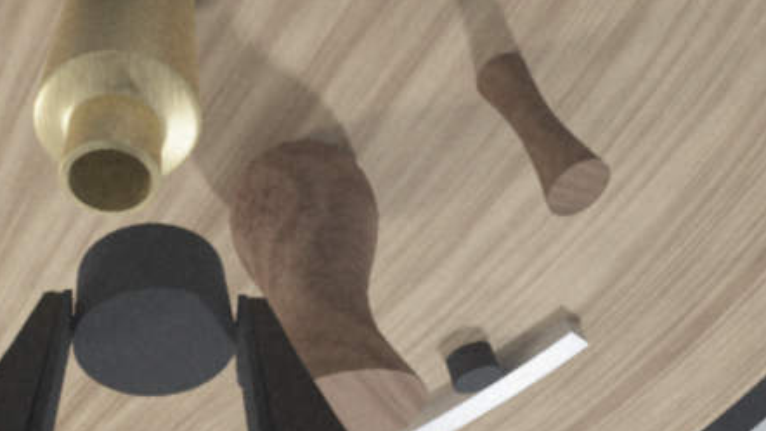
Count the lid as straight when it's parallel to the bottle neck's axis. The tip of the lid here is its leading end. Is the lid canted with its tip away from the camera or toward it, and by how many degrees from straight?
Tip away from the camera, 8°
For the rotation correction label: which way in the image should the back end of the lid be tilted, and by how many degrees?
Left, 3°
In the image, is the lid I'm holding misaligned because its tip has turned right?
No
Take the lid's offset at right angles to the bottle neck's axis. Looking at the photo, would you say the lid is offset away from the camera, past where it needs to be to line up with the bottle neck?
Yes
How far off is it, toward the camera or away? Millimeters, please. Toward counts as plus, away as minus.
-6.8 mm
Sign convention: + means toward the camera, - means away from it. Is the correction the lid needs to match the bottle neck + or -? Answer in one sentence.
The correction is +.
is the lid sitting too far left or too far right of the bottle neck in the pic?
too far right
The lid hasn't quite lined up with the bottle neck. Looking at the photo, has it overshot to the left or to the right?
It has overshot to the right.
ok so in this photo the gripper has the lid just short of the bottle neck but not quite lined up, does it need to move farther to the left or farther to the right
farther to the left
